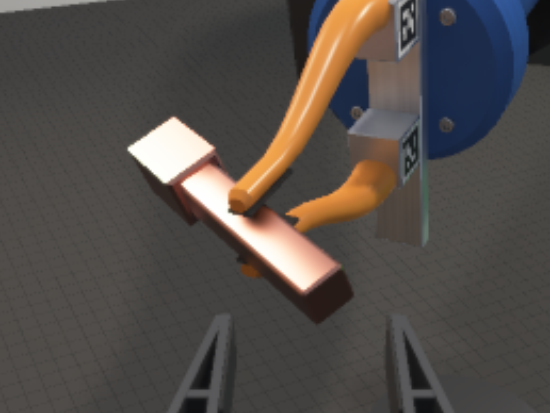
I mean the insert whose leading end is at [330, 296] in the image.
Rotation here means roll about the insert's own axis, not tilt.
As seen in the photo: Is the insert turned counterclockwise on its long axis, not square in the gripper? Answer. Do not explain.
yes
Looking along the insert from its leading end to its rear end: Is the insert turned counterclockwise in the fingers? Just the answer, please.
yes
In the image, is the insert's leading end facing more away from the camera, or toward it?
toward
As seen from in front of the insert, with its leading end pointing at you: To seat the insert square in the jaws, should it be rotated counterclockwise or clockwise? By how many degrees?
clockwise, 15 degrees
